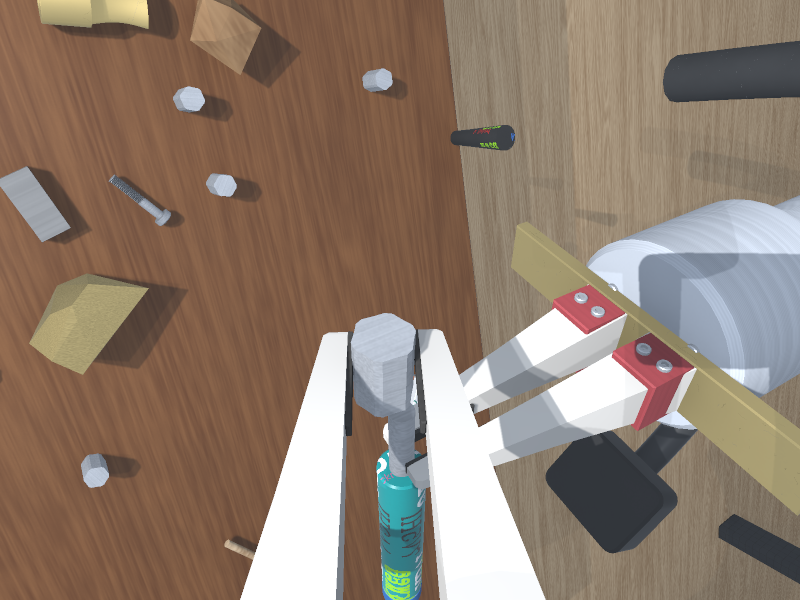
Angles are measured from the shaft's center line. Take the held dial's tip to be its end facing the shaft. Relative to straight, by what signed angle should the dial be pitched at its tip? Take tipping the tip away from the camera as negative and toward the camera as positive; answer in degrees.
+3°
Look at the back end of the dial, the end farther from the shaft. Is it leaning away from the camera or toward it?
Toward it
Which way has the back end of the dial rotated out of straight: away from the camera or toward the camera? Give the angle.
Toward the camera, 3°
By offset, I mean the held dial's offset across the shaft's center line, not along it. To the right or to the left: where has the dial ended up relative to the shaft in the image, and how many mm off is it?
To the left, 4.4 mm
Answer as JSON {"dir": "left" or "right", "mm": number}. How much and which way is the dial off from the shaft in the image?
{"dir": "left", "mm": 4.4}
